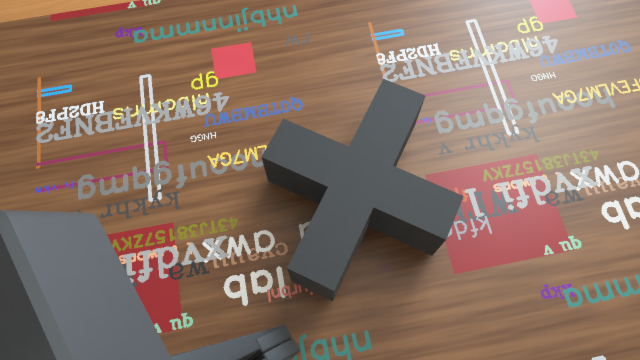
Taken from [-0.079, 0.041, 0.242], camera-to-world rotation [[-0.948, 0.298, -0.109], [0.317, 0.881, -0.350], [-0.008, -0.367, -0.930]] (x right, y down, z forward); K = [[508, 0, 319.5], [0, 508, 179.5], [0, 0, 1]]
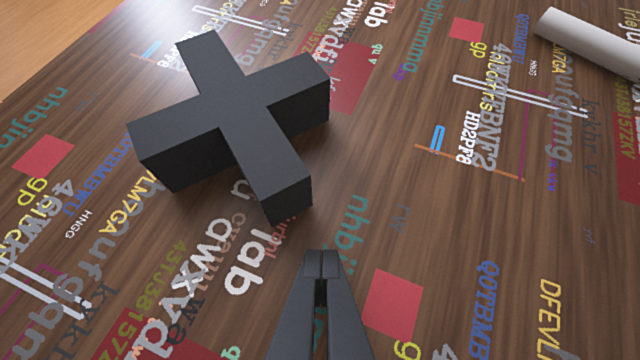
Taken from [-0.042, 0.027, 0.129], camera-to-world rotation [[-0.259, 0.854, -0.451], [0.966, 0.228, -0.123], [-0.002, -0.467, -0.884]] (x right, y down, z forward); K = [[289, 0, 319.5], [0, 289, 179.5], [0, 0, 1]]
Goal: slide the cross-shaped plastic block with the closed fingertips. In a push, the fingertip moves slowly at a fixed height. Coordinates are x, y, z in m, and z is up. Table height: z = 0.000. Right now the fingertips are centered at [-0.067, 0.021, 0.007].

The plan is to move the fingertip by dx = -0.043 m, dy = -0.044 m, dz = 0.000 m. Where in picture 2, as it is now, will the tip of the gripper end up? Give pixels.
[258, 155]

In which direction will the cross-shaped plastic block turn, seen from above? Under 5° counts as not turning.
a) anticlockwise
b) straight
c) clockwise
b

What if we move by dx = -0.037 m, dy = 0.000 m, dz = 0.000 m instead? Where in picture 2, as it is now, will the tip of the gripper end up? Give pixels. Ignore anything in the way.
[341, 185]

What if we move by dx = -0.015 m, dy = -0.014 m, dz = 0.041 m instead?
[292, 176]

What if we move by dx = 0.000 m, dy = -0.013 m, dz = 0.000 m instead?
[291, 254]

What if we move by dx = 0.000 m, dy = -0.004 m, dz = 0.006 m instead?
[312, 257]
